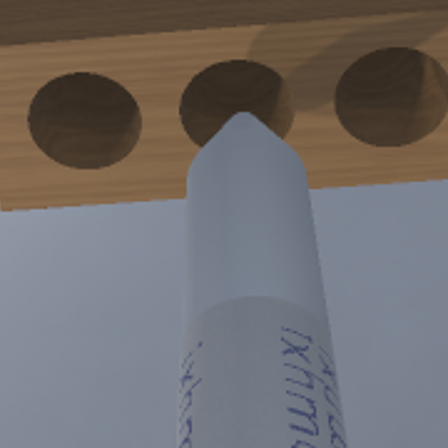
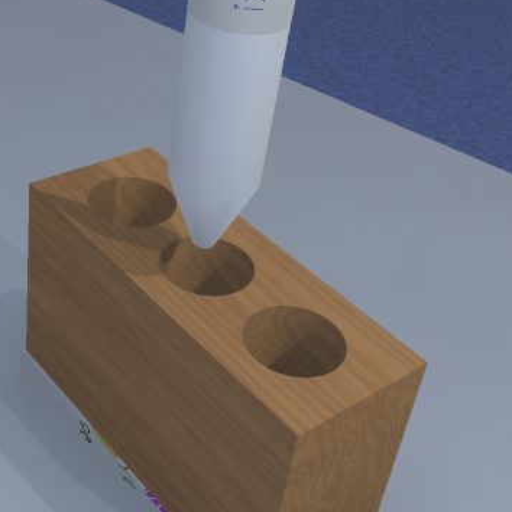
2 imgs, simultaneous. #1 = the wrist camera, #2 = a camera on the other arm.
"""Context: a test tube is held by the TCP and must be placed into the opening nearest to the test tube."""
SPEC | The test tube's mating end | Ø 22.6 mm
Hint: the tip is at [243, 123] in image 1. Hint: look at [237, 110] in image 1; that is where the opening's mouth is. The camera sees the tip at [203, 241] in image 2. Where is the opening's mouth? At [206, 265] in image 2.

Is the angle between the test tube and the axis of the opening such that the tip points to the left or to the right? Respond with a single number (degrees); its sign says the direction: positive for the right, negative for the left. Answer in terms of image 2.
-1
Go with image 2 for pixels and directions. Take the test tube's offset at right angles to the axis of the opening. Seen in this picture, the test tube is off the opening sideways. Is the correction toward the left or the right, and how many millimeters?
Toward the right, 2 mm
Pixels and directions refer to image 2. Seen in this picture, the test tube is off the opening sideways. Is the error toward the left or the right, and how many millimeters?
Toward the left, 2 mm
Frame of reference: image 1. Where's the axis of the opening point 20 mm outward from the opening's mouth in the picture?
[241, 165]
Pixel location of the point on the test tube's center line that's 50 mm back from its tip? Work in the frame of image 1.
[253, 294]
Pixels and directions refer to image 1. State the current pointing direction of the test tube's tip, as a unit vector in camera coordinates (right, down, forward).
[0.04, -0.41, 0.91]
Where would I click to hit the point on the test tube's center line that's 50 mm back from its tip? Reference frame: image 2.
[231, 64]
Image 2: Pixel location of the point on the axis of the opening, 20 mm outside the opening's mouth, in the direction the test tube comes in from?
[216, 200]
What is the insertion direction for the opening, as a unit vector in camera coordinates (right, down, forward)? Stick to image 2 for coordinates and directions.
[-0.11, 0.82, 0.56]
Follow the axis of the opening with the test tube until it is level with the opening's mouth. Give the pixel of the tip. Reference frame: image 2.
[200, 264]
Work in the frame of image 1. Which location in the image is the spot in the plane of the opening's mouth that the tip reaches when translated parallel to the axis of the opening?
[242, 105]
